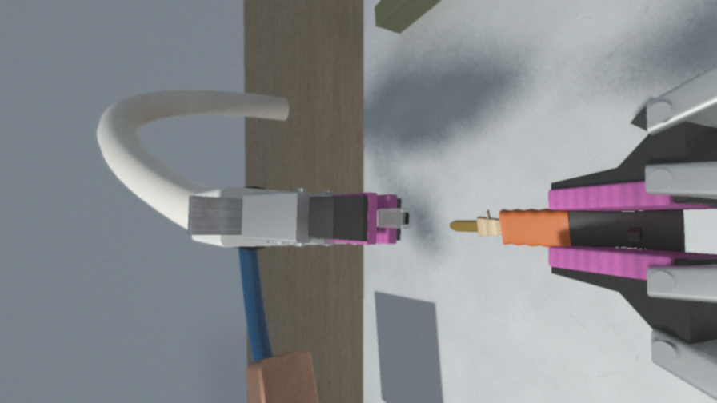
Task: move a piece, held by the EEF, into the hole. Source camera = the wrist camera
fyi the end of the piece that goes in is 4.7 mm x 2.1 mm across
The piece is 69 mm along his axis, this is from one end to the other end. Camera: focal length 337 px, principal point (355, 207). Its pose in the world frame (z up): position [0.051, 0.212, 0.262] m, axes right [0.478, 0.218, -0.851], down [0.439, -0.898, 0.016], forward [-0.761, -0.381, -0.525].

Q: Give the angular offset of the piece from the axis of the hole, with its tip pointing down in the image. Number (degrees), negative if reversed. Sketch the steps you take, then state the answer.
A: Tip at (450, 225)
50 mm back along its center line: (597, 229)
If it were straight, that would be at (597, 229)
The difference has a component of 0.0 px down in the image
At about 3.34 px/mm, that's 0.0 / 3.34 = 0.0 mm
Its back end leans asin(0.0 / 50) = 0° that way
Final answer: 0
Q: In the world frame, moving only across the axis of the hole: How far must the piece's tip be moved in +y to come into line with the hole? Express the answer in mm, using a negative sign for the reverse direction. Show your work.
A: Move down in the image ≈ -2.7 mm, along [0.46, -0.89, 0.05]
Move away from the camera ≈ -12.9 mm, along [-0.15, -0.13, -0.98]
y: -2.7 × -0.89 + -12.9 × -0.13 = 4.1 mm
Final answer: 4.1
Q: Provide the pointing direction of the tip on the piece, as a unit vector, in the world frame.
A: [-0.87, -0.45, 0.19]
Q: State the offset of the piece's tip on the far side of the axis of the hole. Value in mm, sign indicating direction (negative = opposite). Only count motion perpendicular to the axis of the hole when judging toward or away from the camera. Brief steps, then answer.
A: Tip at (450, 225), hole at (407, 218)
Gap along the axis ≈ 11.9 mm
Pushed straight in, it lands at (425, 225)
Its miss has a component of 18.8 px away from the camera
Scale that way ≈ 1.46 px/mm
Offset = 18.8 / 1.46 = 12.9 mm
Final answer: 12.9
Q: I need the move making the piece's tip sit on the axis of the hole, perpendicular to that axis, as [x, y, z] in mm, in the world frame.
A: [0.6, 4.1, 12.5]
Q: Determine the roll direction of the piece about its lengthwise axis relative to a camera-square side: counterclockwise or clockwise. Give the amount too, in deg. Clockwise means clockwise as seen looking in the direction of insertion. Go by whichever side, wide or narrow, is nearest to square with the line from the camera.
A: Can't tell exactly from this view: somewhere between 13 degrees counterclockwise and 46 degrees counterclockwise. A closer look or another angle would help.
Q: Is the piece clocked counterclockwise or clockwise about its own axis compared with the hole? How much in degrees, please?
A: Unclear from this view: probably between 2 degrees clockwise and 31 degrees counterclockwise. I'd look again from closer, or from another side.
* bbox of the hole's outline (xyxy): [405, 212, 409, 224]
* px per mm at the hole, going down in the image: 2.4
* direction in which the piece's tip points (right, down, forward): [-0.68, 0.02, 0.74]
